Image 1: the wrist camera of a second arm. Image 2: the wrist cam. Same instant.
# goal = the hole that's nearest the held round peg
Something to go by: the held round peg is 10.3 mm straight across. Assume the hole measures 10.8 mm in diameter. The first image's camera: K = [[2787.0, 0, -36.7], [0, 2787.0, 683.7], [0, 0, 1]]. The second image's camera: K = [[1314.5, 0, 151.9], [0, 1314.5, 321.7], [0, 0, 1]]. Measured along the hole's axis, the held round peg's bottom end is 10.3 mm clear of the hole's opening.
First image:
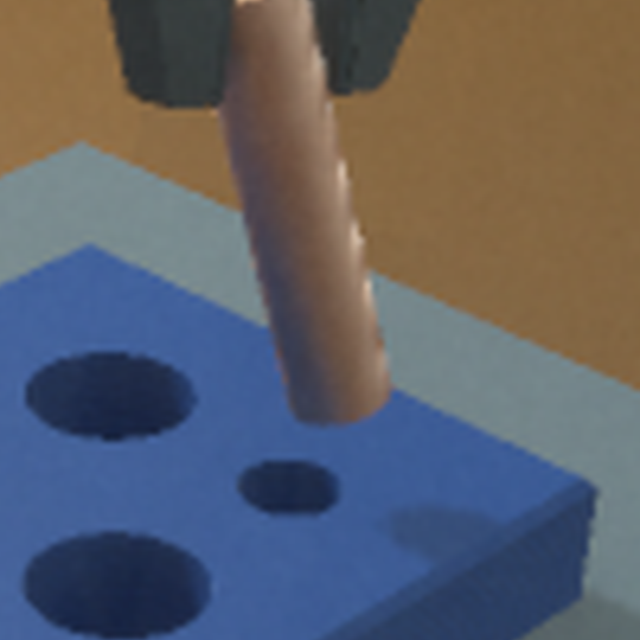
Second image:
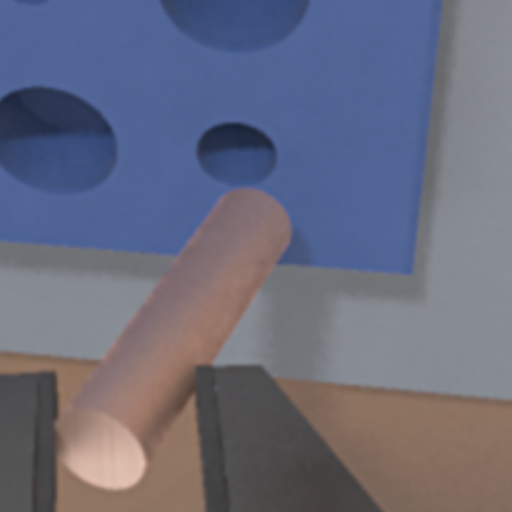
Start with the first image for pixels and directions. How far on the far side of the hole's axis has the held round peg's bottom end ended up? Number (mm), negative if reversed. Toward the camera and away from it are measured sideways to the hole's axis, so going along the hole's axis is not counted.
1.1
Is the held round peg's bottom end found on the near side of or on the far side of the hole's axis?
far side
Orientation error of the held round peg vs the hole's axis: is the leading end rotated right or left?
right
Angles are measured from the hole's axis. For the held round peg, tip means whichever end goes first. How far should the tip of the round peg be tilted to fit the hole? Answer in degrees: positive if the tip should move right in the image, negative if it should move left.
-15°
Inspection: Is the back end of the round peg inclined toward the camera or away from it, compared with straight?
The back end is inclined 4° toward the camera.
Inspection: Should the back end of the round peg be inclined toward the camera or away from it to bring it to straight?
The back end should be inclined 4° away from the camera.
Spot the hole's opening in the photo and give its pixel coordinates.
(290, 487)
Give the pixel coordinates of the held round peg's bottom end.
(340, 396)
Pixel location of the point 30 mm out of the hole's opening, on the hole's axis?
(313, 218)
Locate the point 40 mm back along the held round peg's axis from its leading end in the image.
(256, 32)
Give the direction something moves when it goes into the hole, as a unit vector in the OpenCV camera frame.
[0.00, 0.80, 0.59]
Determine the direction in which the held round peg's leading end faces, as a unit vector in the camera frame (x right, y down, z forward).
[0.27, 0.76, 0.59]
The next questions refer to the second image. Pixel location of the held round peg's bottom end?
(252, 224)
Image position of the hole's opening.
(236, 155)
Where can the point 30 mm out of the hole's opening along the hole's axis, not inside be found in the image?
(200, 318)
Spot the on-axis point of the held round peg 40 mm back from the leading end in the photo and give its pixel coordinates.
(121, 415)
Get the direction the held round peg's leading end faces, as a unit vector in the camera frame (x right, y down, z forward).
[0.40, -0.55, 0.73]
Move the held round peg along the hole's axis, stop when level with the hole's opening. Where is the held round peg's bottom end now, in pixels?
(262, 172)
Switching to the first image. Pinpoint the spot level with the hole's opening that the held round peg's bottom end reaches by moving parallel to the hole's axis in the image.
(331, 485)
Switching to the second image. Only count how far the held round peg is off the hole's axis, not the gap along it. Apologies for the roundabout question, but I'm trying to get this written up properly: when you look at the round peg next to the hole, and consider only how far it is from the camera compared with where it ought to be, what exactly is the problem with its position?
It's too far from the camera
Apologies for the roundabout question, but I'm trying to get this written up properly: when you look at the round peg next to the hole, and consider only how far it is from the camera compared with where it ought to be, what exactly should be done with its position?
Move it closer to the camera
